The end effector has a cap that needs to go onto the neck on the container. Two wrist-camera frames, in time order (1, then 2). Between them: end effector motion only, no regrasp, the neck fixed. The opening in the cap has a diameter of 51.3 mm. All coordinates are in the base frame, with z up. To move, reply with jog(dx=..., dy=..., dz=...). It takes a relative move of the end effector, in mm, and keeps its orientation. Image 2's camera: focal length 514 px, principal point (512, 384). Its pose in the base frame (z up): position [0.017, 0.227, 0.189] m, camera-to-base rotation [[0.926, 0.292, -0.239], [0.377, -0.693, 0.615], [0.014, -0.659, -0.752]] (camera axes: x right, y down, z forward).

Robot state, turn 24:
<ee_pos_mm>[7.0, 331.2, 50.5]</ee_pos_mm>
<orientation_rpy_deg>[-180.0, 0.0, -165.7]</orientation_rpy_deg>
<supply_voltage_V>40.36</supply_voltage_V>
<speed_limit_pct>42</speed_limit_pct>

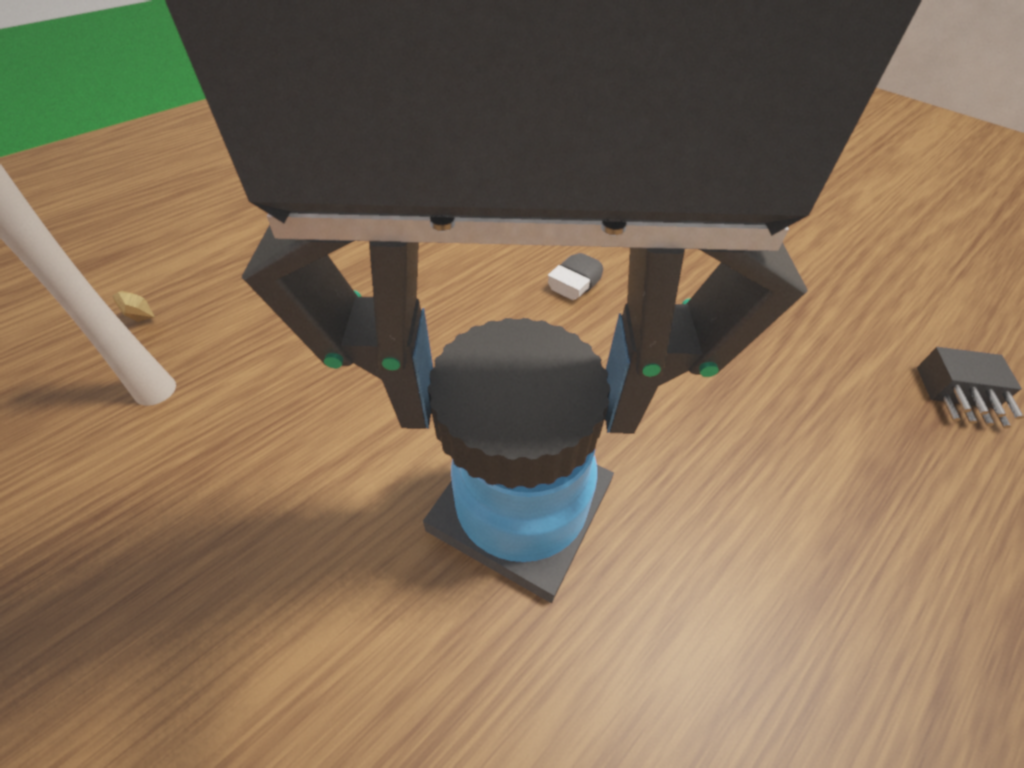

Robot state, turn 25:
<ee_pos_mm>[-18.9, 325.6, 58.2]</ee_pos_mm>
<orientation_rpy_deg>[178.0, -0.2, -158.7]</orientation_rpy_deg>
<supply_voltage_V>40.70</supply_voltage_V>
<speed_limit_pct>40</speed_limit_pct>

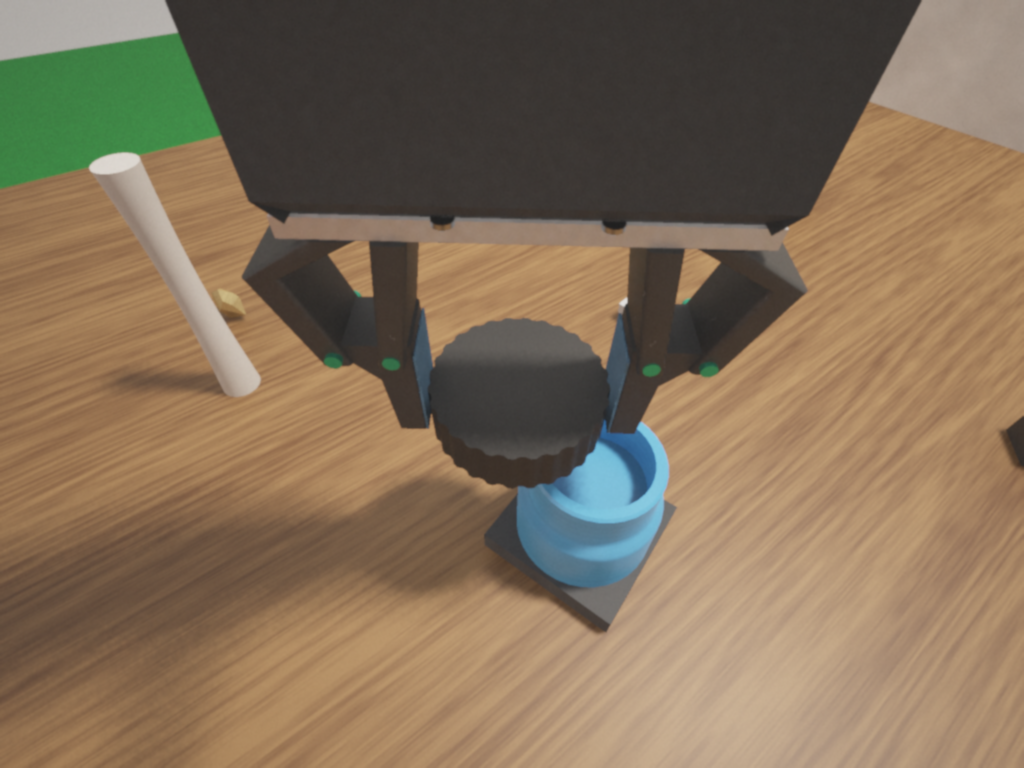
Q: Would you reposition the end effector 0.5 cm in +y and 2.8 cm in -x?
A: jog(dx=-28.0, dy=5.0, dz=0.0)
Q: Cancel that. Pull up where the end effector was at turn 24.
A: [7.0, 331.2, 50.5]
